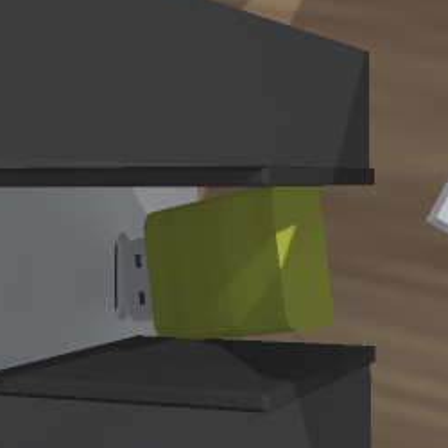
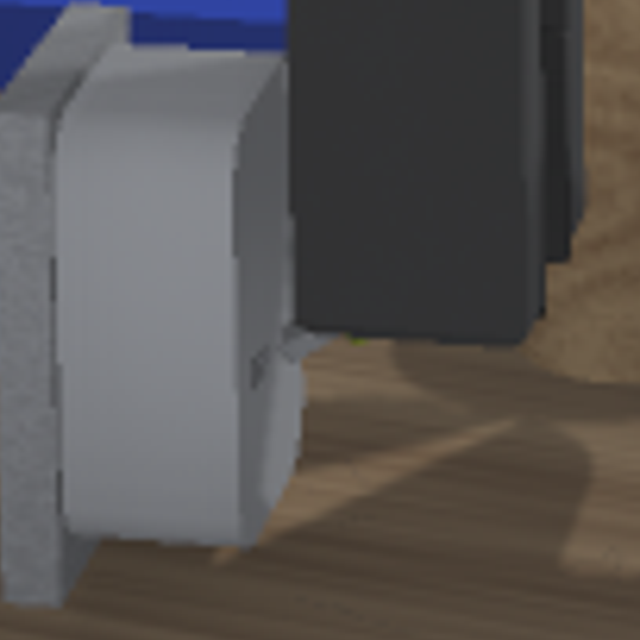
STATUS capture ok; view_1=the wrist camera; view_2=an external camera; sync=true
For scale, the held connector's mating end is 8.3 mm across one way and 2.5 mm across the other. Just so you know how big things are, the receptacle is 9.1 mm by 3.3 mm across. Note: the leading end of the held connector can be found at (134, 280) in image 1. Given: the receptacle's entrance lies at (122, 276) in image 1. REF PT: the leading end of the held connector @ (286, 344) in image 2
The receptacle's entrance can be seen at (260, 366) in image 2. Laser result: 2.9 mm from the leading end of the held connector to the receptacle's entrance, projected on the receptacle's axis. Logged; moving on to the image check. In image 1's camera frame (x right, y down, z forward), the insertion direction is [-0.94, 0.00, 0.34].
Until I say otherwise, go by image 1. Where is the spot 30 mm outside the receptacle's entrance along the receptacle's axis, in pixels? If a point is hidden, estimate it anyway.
(399, 283)
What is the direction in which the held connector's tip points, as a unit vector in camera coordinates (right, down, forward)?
[-0.61, 0.14, 0.78]
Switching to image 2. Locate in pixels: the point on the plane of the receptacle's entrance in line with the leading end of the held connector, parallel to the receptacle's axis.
(259, 342)
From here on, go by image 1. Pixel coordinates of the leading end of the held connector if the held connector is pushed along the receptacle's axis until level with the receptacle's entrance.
(109, 280)
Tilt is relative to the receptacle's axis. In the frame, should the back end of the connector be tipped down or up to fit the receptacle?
down
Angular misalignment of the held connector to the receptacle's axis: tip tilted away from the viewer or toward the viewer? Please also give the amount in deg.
Away, 32.3°
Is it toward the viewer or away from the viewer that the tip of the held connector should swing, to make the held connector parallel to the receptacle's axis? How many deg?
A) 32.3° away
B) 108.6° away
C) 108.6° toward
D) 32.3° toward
D
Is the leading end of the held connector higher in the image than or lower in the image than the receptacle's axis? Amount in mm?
0 mm
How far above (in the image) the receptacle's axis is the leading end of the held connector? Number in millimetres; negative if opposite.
0
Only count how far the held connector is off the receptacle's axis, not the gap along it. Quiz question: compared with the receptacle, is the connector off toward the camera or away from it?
Toward it
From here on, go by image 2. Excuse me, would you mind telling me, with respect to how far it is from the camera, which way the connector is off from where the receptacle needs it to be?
Too near the camera
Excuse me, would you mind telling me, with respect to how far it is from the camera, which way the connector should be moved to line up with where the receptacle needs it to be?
Farther from the camera
